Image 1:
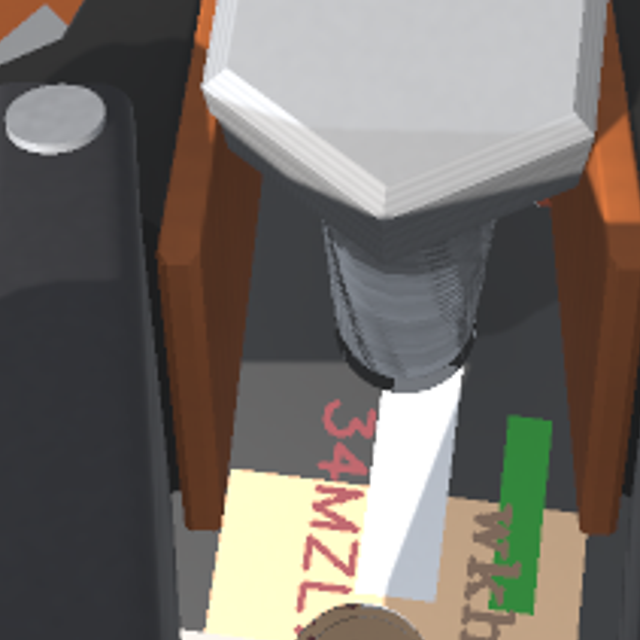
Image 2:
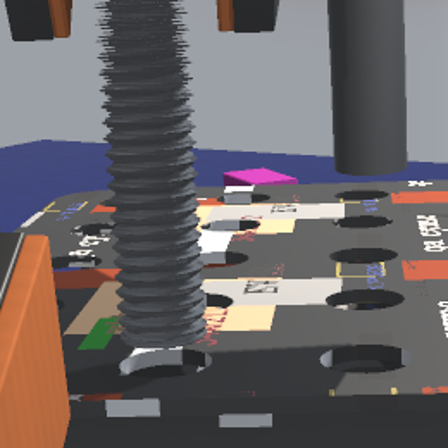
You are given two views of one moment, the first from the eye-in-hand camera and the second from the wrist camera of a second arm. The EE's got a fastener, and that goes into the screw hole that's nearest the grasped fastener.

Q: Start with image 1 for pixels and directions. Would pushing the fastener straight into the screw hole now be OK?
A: Yes. It's lined up and straight, so guide it straight in.
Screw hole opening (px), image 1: [405, 322]
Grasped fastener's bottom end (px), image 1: [406, 312]
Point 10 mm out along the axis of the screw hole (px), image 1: [406, 296]
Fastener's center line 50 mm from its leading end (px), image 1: [409, 129]
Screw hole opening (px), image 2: [166, 362]
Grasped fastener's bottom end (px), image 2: [163, 337]
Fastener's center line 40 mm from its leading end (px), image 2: [142, 30]
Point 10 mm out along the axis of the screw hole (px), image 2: [160, 291]
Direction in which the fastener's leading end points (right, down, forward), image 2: [0.03, 0.95, 0.30]
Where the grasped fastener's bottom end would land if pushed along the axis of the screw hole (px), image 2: [165, 362]
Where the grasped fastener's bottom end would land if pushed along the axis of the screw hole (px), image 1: [405, 321]
